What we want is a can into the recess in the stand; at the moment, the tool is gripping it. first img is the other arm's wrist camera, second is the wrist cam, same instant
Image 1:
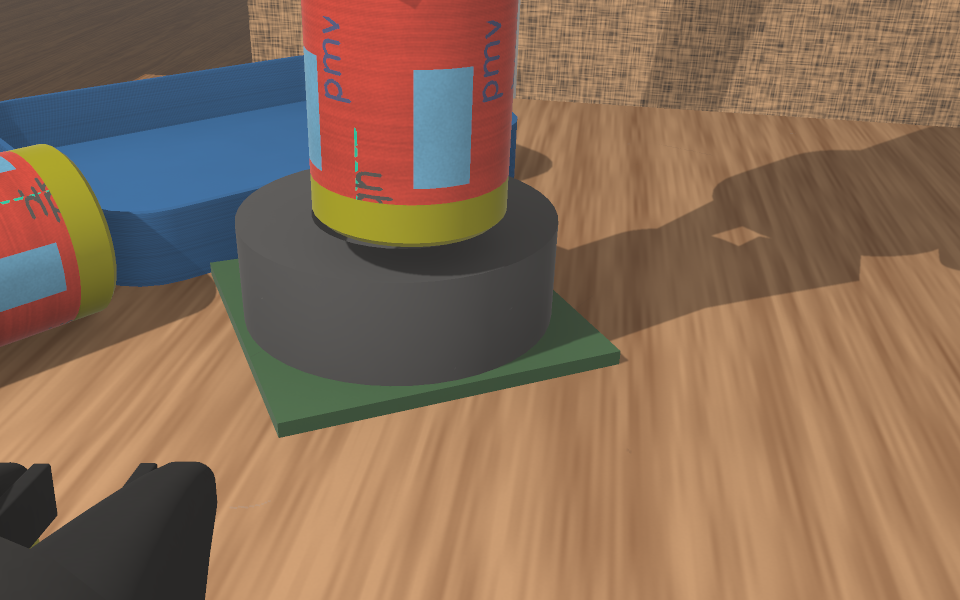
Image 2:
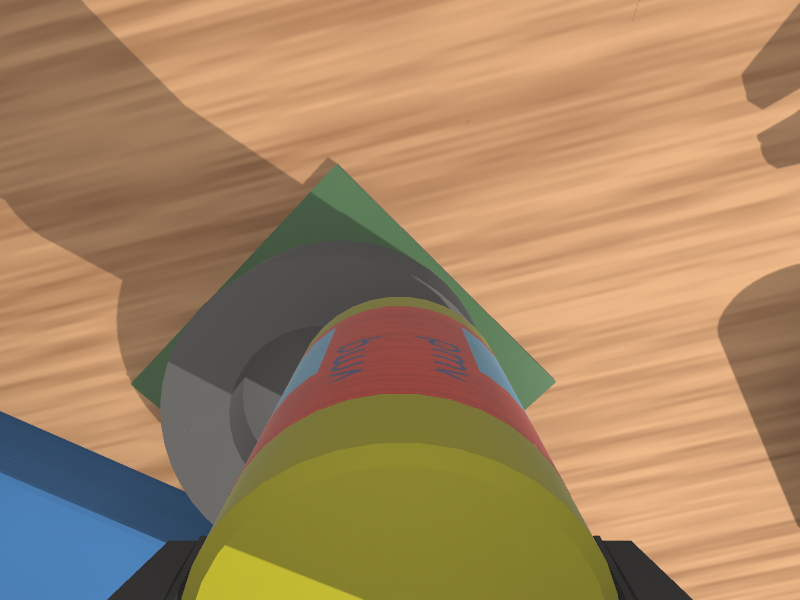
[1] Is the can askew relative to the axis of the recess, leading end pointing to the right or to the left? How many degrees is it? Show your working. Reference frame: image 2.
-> Leading end at [399, 395]
50 mm back along its center line: [399, 494]
If it were straight, that would be at [398, 496]
The difference has a component of 0.5 px to the right
At about 5.14 px/mm, that's 0.5 / 5.14 = 0.1 mm
Its rear end leans asin(0.1 / 50) = 0° that way
Answer: 0 deg

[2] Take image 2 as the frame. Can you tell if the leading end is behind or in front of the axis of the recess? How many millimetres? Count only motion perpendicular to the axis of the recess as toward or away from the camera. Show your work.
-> Image 2: leading end at [399, 395], recess at [327, 420]
Image 1: leading end at [410, 209], recess at [403, 210]
Let g be the gap along the axis, d the offset away from image 2's camera, and s the offset to the right in image 2
s ≈ 19.5 mm
In image 2 it looks -11.8 mm out along the axis: 0.44 g + 0.89 d - 0.11 s = -11.8
In image 1 it looks 0.4 mm out along the axis: 0.93 g + 0.22 d - 0.31 s = 0.4
Solving: g = 10.8 mm, d = -16.2 mm
Answer: 16.2 mm in front

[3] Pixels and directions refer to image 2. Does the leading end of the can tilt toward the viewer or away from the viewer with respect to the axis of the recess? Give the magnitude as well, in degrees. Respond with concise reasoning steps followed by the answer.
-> If it were straight, the can would be seen about 23° from end-on
It's seen about 22° from end-on
Its rear end leans 23 - 22 = 1° toward the viewer, so its leading end points away from the viewer
Answer: 1 deg away
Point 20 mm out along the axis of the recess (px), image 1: [403, 152]
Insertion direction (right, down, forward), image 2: [0.00, -0.22, 0.97]
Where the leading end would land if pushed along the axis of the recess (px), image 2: [399, 381]
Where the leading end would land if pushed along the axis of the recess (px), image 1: [410, 242]

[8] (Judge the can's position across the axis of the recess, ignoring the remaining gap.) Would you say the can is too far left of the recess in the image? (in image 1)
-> No

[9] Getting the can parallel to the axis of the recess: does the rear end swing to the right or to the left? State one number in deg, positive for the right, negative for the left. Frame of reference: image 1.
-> 0
